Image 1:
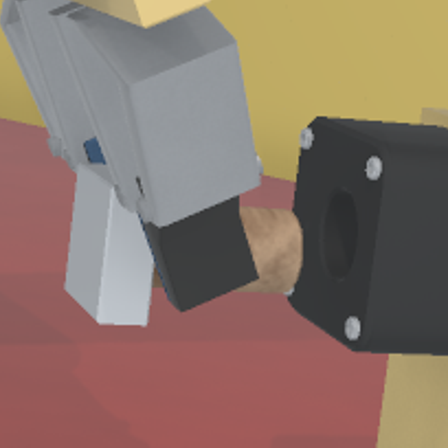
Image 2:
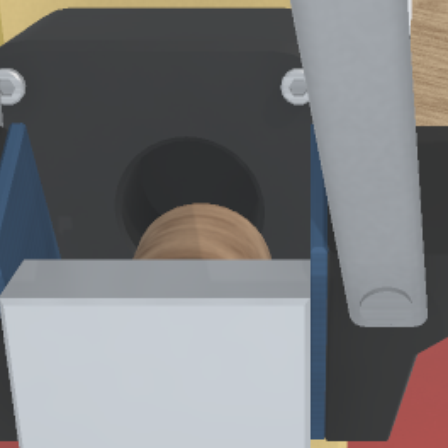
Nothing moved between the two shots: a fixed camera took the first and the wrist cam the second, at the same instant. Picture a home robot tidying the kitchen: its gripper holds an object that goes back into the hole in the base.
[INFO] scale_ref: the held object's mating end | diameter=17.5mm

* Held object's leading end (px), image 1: (288, 251)
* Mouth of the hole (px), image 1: (337, 234)
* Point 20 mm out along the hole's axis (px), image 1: (249, 229)
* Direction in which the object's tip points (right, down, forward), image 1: [0.95, 0.07, 0.31]
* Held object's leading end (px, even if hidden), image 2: (204, 267)
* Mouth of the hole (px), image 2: (189, 211)
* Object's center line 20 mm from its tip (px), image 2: (188, 331)
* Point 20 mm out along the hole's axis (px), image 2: (173, 263)
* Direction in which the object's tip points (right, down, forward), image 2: [0.00, -0.45, 0.89]
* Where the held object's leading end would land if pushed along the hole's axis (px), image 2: (211, 237)
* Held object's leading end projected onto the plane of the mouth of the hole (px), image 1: (340, 254)
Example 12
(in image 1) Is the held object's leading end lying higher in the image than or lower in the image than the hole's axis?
Lower
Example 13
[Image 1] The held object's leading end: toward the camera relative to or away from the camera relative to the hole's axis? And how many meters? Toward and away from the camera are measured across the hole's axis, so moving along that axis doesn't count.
0.002 m toward
